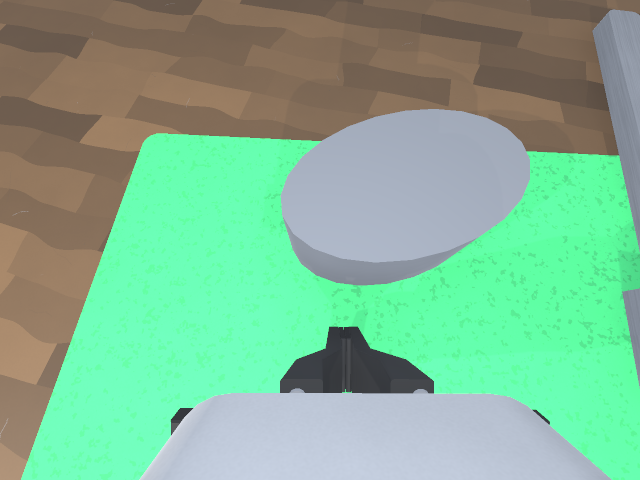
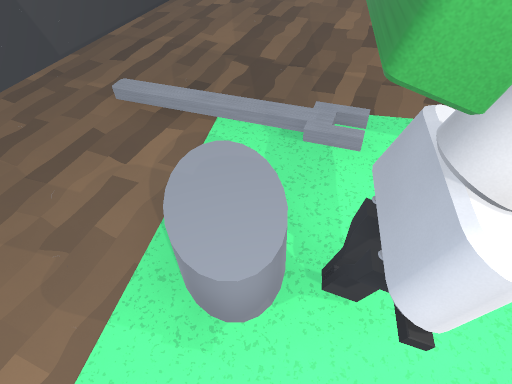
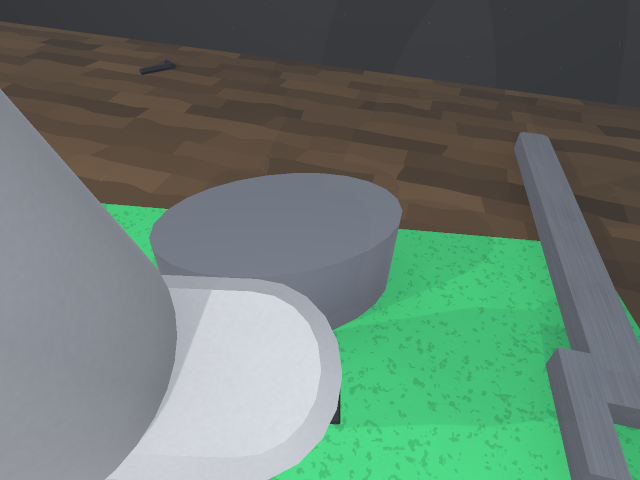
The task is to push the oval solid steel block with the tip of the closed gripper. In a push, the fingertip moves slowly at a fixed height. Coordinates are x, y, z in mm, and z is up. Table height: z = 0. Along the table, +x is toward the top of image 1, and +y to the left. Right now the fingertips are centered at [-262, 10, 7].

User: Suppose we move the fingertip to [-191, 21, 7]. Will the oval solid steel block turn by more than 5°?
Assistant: Yes

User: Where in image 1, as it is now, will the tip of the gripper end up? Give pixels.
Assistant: [319, 215]

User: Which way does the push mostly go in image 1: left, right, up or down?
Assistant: up

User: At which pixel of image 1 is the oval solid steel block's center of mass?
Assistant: [395, 201]

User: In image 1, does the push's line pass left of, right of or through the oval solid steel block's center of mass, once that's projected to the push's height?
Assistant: Left of it

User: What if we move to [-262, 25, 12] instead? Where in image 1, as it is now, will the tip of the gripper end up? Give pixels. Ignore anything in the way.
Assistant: [311, 350]
